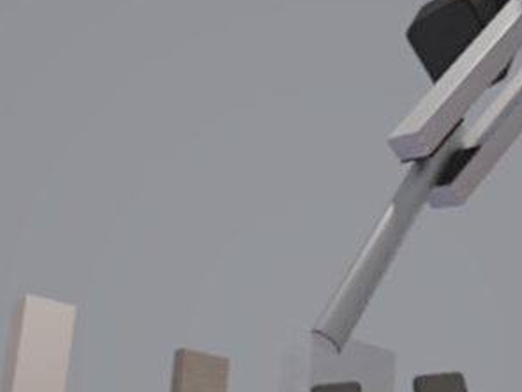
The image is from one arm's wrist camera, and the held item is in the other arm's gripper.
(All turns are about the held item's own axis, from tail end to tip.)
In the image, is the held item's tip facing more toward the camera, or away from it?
Toward
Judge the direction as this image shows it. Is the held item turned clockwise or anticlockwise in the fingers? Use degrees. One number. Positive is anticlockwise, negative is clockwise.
15
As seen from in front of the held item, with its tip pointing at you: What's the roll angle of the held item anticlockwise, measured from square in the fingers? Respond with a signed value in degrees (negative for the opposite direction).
15
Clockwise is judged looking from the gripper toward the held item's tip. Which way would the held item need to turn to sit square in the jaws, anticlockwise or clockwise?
Anticlockwise
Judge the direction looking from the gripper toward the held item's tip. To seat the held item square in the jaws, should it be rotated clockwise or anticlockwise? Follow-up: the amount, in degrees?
15° anticlockwise
